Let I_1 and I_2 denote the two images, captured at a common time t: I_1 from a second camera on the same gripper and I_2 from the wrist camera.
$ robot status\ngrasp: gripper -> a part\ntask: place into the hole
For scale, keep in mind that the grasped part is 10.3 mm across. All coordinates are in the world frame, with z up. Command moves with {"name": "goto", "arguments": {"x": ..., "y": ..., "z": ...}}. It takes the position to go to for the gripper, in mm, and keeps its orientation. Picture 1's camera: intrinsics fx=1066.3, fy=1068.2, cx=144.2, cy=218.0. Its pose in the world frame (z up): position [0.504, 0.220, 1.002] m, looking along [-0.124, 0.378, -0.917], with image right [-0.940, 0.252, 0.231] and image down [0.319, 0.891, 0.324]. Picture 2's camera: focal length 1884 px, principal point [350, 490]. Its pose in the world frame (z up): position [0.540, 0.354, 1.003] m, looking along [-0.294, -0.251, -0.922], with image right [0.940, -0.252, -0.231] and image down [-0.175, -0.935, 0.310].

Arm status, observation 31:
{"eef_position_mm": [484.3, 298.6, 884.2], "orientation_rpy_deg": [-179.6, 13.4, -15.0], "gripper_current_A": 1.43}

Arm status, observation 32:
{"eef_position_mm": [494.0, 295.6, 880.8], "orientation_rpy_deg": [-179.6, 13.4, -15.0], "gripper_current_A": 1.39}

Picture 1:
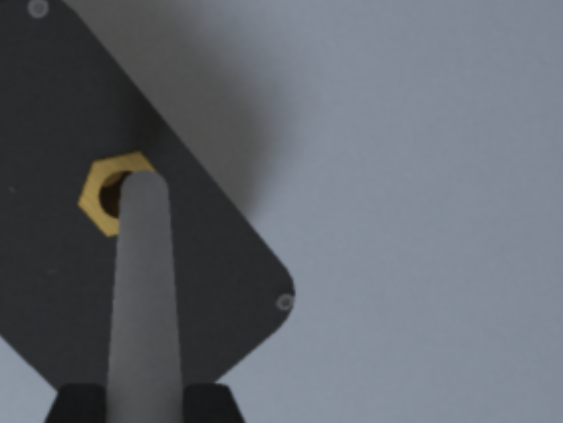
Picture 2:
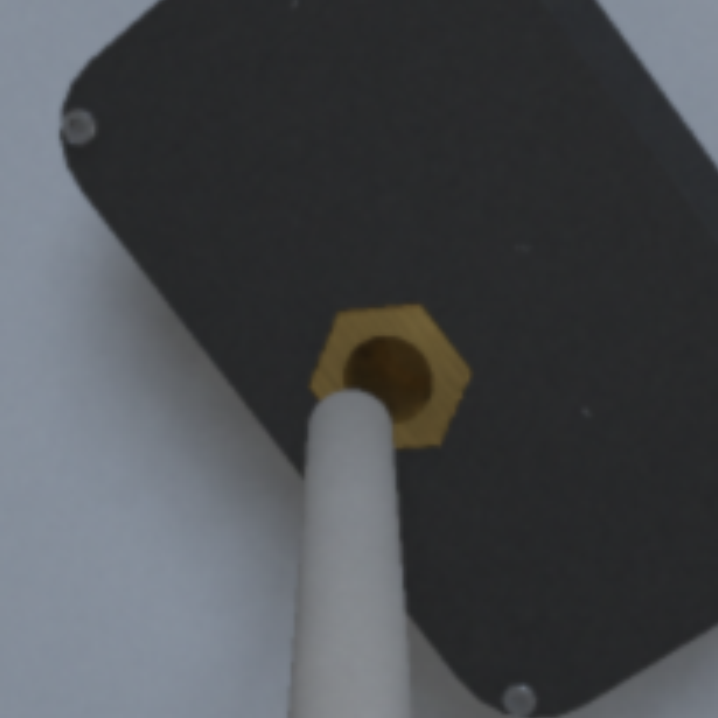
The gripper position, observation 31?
[484.3, 298.6, 884.2]

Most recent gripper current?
1.39 A

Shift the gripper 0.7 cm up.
{"name": "goto", "arguments": {"x": 494.0, "y": 295.6, "z": 887.8}}
